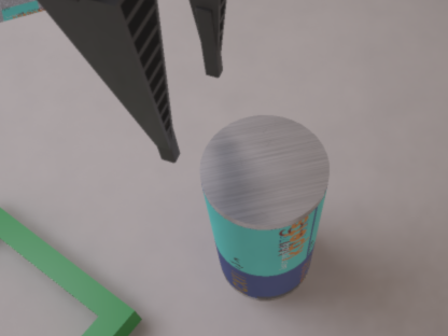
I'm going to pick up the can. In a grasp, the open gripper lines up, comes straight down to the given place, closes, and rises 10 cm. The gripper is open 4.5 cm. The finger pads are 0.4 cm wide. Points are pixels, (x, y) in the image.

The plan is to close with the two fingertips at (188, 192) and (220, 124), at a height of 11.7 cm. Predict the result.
It slips out as the fingers close.
